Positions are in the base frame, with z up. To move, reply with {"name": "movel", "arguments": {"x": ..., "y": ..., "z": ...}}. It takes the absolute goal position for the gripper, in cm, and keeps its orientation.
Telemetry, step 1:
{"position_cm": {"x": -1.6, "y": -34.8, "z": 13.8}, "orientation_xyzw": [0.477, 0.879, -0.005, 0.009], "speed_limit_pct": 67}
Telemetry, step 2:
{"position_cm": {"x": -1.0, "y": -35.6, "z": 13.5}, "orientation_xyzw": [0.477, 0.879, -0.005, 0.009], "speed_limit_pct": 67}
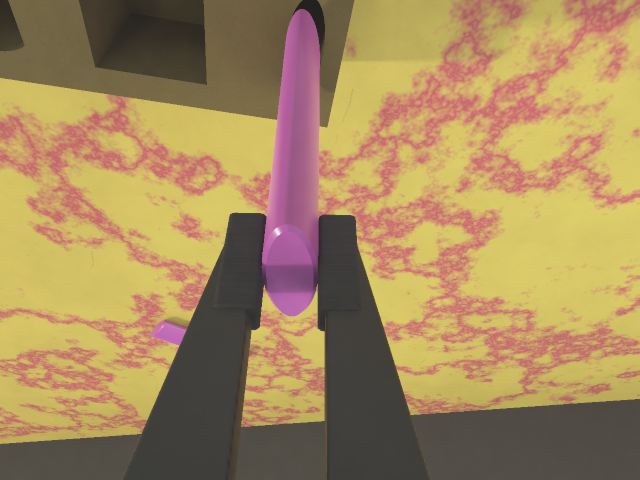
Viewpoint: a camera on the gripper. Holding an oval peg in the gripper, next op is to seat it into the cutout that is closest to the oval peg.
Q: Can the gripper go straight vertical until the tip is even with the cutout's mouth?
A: {"name": "movel", "arguments": {"x": -1.0, "y": -35.6, "z": 13.0}}

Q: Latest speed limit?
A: 67%

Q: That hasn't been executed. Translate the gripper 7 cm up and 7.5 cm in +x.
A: {"name": "movel", "arguments": {"x": 6.5, "y": -35.6, "z": 20.5}}
